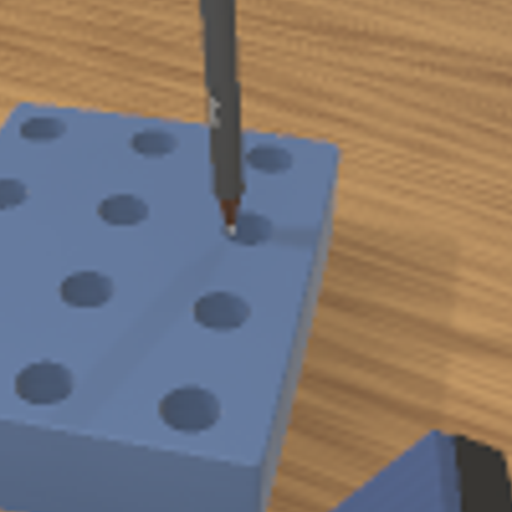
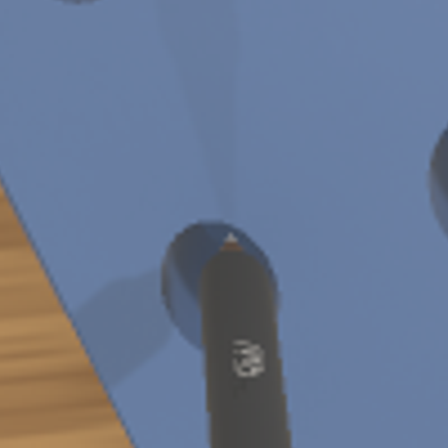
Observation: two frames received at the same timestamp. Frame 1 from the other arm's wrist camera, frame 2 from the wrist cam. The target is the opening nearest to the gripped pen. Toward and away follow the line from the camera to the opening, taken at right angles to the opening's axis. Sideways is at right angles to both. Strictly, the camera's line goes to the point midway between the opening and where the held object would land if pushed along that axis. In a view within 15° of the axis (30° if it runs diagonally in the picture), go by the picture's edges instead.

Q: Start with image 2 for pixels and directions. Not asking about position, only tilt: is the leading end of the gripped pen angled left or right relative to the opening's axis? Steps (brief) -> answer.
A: Leading end at [231, 239]
30 mm back along its center line: [244, 376]
If it were straight, that would be at [207, 363]
The difference has a component of 39.3 px right
At about 11.09 px/mm, that's 39.3 / 11.09 = 3.5 mm
Its tail end leans asin(3.5 / 30) = 7° that way, so its leading end points left
Final answer: left

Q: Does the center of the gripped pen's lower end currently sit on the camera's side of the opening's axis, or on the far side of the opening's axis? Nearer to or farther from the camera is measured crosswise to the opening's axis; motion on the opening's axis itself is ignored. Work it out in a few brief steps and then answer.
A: Image 2: leading end at [231, 239], opening at [220, 292]
Image 1: leading end at [231, 235], opening at [248, 228]
Let g be the gap along the axis, d the offset away from image 2's camera, and s the offset to the right in image 2
s ≈ 0.1 mm
In image 2 it looks -4.9 mm out along the axis: 0.36 g + 0.93 d = -4.9
In image 1 it looks -2.0 mm out along the axis: 0.8 g + 0.4 d + 0.45 s = -2.0
Solving: g = 0.1 mm, d = -5.3 mm
Final answer: camera's side
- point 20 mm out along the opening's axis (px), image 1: [251, 161]
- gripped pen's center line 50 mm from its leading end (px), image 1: [220, 47]
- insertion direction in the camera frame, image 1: [0.04, 0.69, 0.72]
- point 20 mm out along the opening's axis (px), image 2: [204, 373]
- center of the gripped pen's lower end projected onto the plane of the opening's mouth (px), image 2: [231, 239]
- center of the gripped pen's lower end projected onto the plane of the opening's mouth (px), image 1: [231, 236]

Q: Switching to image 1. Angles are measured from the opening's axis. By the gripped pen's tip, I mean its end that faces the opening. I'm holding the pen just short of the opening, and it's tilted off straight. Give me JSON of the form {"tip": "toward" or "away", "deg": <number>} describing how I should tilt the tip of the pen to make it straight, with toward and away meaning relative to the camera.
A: {"tip": "away", "deg": 5}

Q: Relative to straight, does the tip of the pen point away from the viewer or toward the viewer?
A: toward
